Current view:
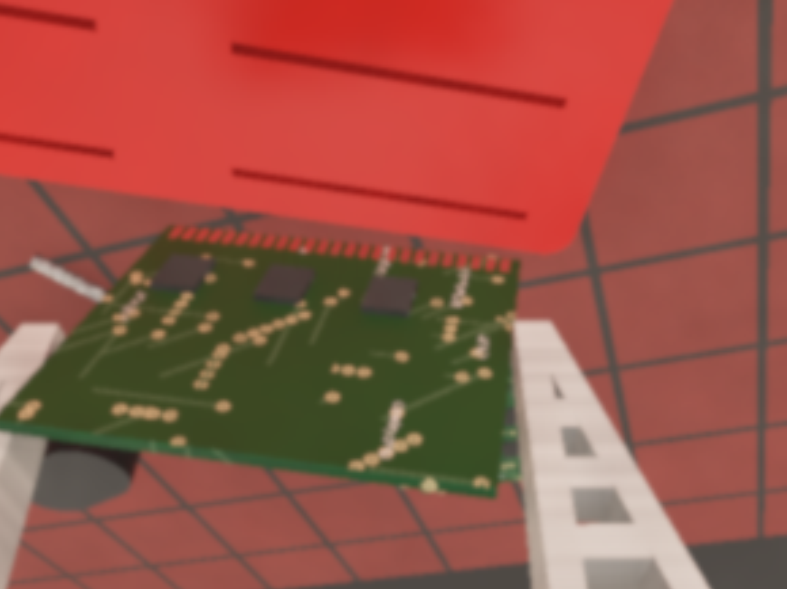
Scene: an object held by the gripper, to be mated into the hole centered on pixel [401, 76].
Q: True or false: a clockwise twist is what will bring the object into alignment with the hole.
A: True

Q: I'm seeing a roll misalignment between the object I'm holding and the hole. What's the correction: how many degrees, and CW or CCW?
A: 9° CW

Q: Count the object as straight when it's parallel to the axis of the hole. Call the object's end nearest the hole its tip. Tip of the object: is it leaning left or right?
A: Right.

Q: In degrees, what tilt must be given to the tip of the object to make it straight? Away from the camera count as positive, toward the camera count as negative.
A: -12°

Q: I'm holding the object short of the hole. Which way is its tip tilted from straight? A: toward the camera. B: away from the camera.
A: B

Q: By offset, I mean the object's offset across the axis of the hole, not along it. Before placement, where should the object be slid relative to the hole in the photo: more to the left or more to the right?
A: It should be slid more to the right.

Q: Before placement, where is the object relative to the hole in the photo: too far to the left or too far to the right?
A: It's too far to the left.

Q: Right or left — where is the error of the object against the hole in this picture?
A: Left

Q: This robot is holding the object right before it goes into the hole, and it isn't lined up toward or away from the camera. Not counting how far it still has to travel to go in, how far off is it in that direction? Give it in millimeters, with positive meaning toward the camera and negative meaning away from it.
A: -14.1 mm
